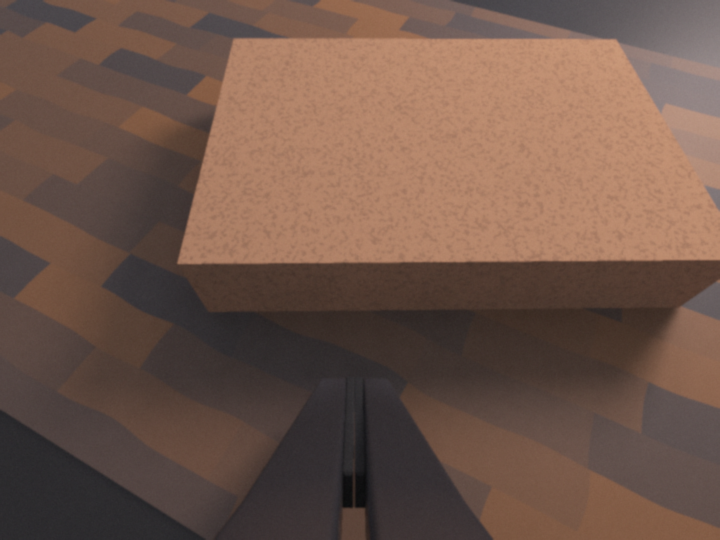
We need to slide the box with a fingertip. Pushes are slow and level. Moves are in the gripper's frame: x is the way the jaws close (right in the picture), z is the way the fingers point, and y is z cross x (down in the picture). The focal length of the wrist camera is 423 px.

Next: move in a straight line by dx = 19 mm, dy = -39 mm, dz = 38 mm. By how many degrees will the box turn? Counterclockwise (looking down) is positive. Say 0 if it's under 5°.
0

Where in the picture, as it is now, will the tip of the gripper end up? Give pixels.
(411, 227)

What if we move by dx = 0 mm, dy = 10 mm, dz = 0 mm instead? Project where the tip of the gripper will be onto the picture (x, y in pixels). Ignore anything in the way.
(354, 422)

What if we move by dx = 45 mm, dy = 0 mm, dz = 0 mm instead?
(521, 389)

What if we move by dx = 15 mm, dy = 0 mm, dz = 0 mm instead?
(411, 389)
